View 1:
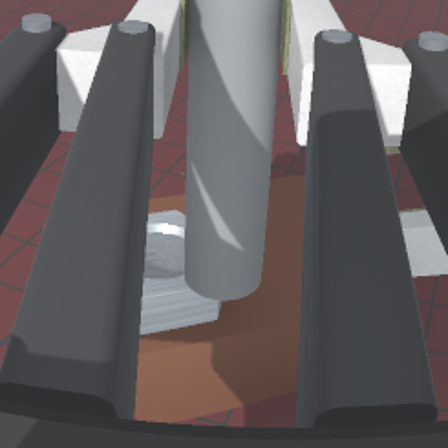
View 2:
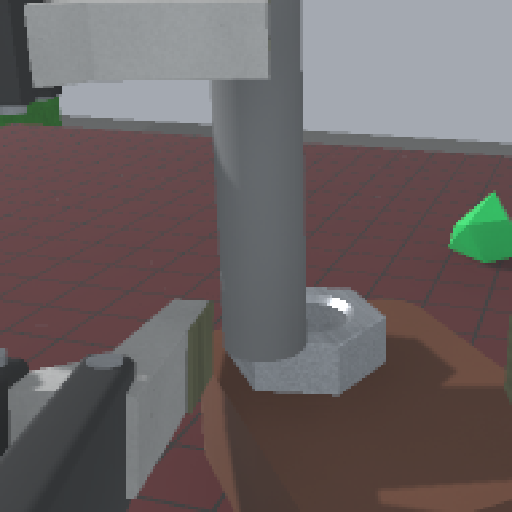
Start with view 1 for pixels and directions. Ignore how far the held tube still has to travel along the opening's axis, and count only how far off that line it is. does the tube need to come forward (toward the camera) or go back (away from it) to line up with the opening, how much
back, 10.0 mm
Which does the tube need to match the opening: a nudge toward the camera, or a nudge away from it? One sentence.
It needs a nudge away from the camera.
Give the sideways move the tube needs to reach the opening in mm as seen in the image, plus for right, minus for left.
-16.1 mm
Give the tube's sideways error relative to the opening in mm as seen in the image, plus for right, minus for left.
+16.1 mm
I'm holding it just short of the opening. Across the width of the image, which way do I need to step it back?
To the left.
